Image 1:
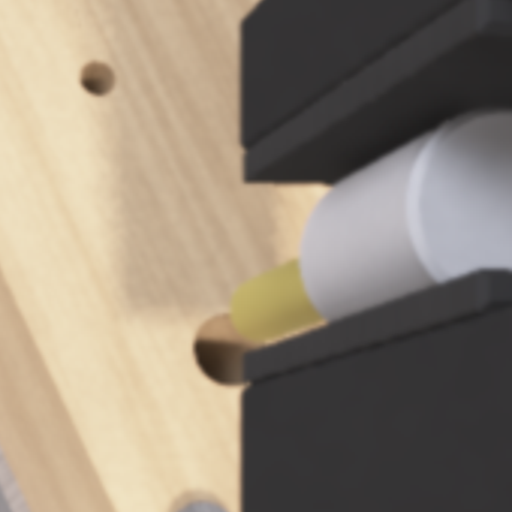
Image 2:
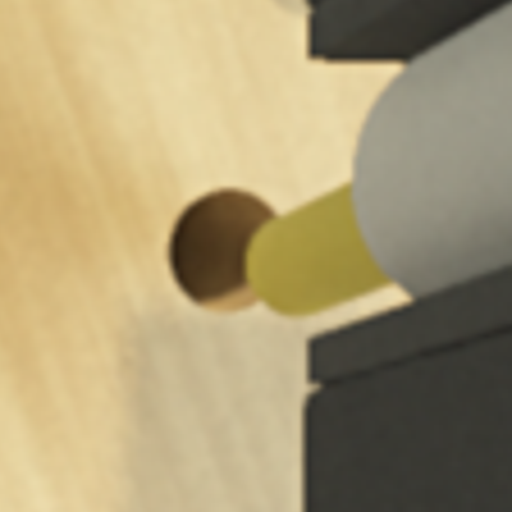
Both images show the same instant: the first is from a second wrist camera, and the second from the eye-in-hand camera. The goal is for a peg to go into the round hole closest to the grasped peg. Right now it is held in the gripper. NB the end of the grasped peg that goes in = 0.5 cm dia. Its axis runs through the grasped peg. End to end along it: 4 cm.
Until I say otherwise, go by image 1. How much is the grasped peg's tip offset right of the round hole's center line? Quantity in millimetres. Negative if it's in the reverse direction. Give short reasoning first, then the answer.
Tip at (260, 309), round hole at (230, 350)
Gap along the axis ≈ 9.3 mm
Pushed straight in, it lands at (223, 346)
Its miss has a component of 6.3 px left
Scale that way ≈ 11.77 px/mm
Offset = 6.3 / 11.77 = 0.5 mm
Final answer: -0.5
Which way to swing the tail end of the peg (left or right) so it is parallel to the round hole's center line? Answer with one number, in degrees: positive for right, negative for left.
-1
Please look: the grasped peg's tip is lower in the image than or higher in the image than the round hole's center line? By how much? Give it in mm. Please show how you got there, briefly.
Tip at (260, 309), round hole at (230, 350)
Gap along the axis ≈ 9.3 mm
Pushed straight in, it lands at (223, 346)
Its miss has a component of 4.1 px up in the image
Scale that way ≈ 11.68 px/mm
Offset = 4.1 / 11.68 = 0.4 mm
Final answer: higher, 0.4 mm
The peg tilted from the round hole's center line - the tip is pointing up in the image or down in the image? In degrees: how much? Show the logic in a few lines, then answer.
Tip at (260, 309)
30 mm back along its center line: (427, 240)
If it were straight, that would be at (421, 153)
The difference has a component of 83.5 px down in the image
At about 15.5 px/mm, that's 83.5 / 15.5 = 5.4 mm
Its tail end leans asin(5.4 / 30) = 10° that way, so its tip points up in the image
Final answer: up, 10°
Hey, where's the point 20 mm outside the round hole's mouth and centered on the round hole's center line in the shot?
(317, 267)
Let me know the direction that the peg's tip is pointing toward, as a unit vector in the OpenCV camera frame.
[-0.14, 0.00, 0.99]
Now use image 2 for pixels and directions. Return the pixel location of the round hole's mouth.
(227, 250)
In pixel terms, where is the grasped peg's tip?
(296, 265)
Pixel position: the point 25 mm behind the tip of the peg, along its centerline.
(503, 175)
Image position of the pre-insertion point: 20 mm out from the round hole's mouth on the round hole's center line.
(364, 267)
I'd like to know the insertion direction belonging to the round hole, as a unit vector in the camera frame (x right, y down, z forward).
[-0.14, -0.18, 0.97]
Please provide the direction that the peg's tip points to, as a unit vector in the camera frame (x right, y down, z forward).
[-0.14, 0.00, 0.99]
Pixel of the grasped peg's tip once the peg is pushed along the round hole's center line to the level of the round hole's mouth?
(237, 258)
